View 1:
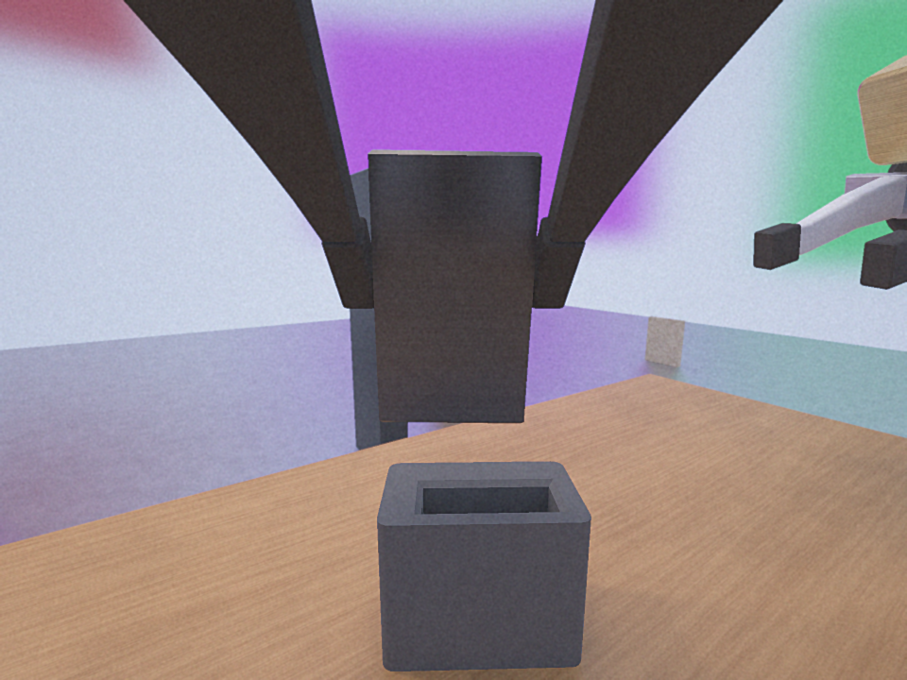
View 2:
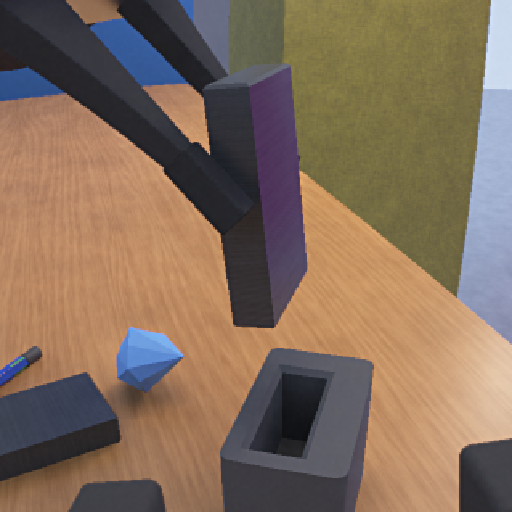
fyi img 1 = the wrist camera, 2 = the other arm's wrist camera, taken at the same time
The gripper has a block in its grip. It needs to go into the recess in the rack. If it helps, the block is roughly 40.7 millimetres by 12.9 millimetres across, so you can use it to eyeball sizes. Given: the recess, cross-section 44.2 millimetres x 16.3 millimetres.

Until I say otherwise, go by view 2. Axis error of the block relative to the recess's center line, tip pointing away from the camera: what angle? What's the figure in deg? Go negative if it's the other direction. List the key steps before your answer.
If it were straight, the block would be seen about 63° from end-on
It's seen about 64° from end-on
Its back end leans 64 - 63 = 1° away from the camera, so its tip points toward the camera
Answer: -1

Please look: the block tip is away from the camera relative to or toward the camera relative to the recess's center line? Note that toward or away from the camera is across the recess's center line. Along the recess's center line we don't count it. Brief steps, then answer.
View 2: tip at [273, 298], recess at [291, 407]
View 1: tip at [451, 413], recess at [488, 495]
Let g be the gap along the axis, d the offset away from view 2's camera, and s the offset to the right in view 2
s ≈ -6.2 mm
In view 2 it looks 34.4 mm out along the axis: 0.8 g + 0.59 d + 0.01 s = 34.4
In view 1 it looks -11.3 mm across the axis (right is positive): -0.94 d - 0.34 s = -11.3
Solving: g = 32.6 mm, d = 14.3 mm
Answer: away

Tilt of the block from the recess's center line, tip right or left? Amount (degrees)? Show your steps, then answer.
Tip at [273, 298]
50 mm back along its center line: [257, 144]
If it were straight, that would be at [275, 144]
The difference has a component of 18.4 px left
At about 3.44 px/mm, that's 18.4 / 3.44 = 5.3 mm
Its back end leans asin(5.3 / 50) = 6° that way, so its tip points right
Answer: right, 6 degrees
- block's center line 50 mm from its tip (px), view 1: [453, 241]
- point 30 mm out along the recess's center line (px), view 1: [490, 409]
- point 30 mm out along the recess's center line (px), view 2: [293, 327]
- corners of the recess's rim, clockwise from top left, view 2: [282, 367], [328, 374], [301, 453], [248, 445]
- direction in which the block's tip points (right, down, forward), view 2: [0.08, 0.88, 0.47]
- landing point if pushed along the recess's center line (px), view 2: [272, 382]
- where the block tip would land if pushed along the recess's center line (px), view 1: [451, 512]

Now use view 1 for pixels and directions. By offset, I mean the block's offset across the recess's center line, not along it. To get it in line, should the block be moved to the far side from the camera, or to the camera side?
To the far side from the camera, 10.2 mm.

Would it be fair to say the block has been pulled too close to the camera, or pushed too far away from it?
pulled
